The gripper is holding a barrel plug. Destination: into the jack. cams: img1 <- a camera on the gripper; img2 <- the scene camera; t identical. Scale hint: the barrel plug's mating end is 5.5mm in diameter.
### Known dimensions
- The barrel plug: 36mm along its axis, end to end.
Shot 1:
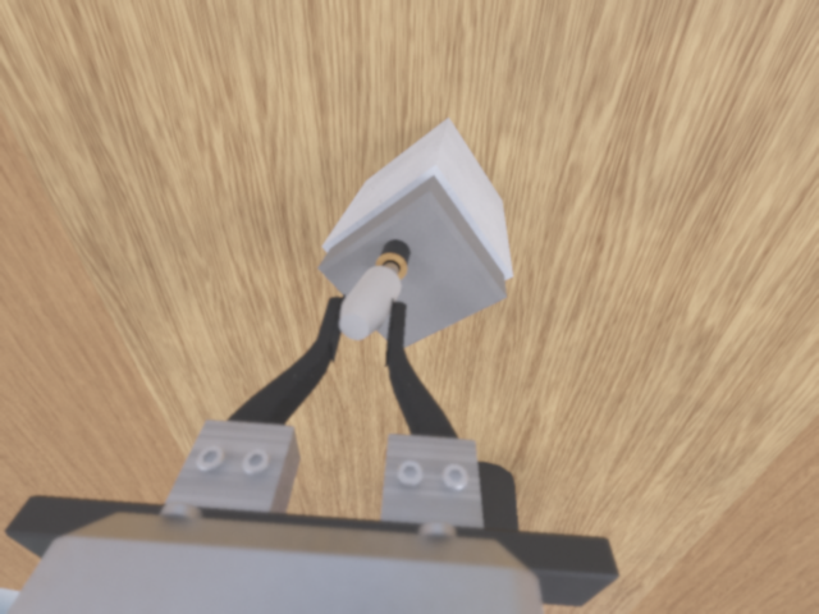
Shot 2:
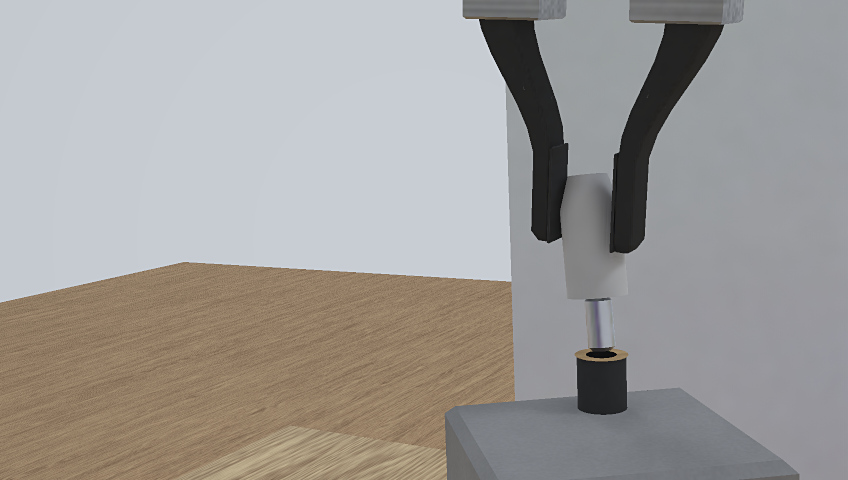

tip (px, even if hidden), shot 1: (391,269)
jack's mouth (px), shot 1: (391,267)
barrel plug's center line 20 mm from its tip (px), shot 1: (372,298)
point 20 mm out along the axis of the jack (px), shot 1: (379,301)
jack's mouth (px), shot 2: (601,354)
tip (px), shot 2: (602,350)
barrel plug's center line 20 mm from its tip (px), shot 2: (593,251)
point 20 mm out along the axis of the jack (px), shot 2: (599,256)
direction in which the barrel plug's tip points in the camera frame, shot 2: [0.09, 1.00, 0.01]
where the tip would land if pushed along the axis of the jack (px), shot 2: (602,354)
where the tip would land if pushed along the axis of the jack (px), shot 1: (391,267)

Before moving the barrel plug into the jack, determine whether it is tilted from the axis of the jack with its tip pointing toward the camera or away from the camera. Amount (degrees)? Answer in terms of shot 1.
away, 3°

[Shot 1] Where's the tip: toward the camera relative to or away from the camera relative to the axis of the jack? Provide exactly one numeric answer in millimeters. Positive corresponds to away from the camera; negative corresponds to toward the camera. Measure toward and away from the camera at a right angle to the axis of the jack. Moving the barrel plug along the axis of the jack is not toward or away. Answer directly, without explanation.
0.0

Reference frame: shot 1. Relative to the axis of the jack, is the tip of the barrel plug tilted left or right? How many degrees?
right, 7°

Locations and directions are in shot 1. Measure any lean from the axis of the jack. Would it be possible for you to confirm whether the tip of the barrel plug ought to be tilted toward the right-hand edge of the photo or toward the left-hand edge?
It ought to be tilted toward the left-hand edge.

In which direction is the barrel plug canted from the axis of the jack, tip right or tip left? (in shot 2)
right
